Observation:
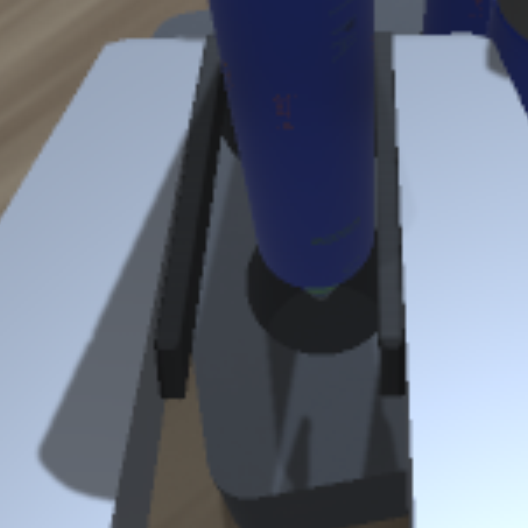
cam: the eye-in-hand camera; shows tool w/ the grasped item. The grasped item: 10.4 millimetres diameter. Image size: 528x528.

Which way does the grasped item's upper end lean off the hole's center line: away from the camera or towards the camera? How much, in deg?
Away, 1°
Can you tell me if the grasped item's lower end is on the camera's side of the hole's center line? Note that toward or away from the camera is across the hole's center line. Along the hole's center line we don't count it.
Yes
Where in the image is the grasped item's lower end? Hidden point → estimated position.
(321, 296)
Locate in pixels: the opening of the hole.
(322, 280)
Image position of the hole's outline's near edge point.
(330, 354)
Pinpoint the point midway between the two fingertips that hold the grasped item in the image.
(300, 56)
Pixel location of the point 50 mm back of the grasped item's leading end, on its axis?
(298, 68)
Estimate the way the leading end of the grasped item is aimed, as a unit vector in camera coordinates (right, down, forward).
[0.01, 0.43, 0.90]
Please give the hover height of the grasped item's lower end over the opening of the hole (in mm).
6 mm
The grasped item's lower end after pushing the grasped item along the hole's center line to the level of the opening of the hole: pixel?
(323, 314)
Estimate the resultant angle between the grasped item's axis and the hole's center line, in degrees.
1°
